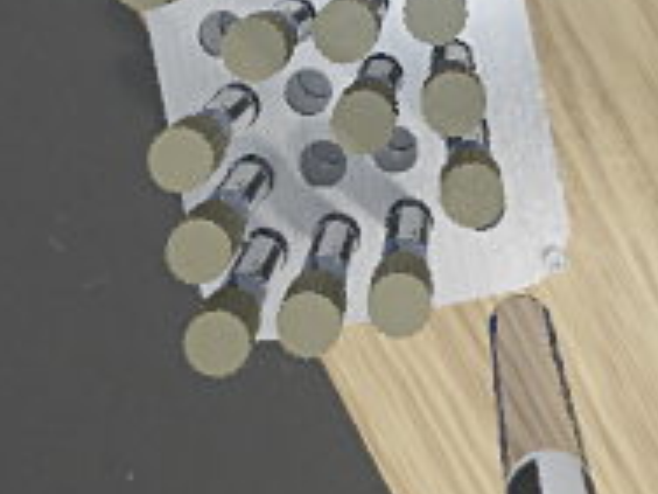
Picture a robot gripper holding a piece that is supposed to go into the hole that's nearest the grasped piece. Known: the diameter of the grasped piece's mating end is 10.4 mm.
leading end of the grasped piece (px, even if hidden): [520, 324]
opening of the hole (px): [481, 206]
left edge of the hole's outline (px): [457, 210]
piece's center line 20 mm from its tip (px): [530, 383]
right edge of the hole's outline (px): [505, 203]
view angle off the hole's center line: 17 degrees

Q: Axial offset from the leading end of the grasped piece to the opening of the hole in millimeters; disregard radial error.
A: Unclear at this size: about 83 to 110 mm. A closer look would help.
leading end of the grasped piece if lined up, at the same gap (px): [500, 370]
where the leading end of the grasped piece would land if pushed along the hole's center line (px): [494, 177]

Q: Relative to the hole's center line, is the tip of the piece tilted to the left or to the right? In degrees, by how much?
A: 0 degrees

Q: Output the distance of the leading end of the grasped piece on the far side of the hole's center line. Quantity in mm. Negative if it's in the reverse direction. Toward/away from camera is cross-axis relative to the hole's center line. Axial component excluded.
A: -6.8

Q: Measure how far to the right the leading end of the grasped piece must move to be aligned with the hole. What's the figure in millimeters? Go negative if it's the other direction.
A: -4.2
